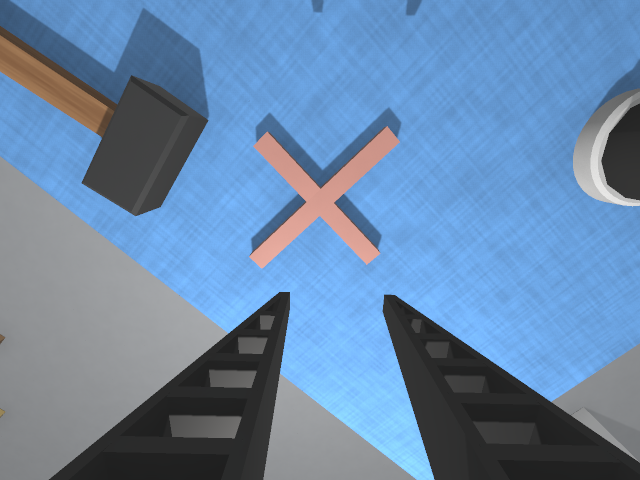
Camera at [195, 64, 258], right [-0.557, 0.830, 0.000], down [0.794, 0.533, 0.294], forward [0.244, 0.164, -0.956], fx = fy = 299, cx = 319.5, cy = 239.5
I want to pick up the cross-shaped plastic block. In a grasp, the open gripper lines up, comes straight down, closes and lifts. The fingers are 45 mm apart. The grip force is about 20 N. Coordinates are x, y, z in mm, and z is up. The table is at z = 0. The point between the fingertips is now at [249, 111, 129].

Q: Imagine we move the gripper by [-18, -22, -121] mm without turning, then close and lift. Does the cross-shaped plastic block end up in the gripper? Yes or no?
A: Yes

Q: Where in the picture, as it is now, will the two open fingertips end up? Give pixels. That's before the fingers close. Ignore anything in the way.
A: [292, 201] and [345, 203]

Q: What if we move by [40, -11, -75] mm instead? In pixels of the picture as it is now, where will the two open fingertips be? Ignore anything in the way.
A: [258, 283] and [318, 285]

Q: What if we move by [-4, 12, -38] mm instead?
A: [316, 275] and [390, 277]

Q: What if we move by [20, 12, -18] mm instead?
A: [291, 322] and [371, 324]

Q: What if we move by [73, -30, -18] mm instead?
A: [182, 353] and [260, 354]

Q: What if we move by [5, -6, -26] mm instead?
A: [281, 280] and [360, 281]

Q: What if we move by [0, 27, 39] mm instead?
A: [340, 387] and [461, 389]

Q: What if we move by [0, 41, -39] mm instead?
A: [351, 303] and [422, 304]

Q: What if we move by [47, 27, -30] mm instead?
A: [290, 354] and [362, 356]
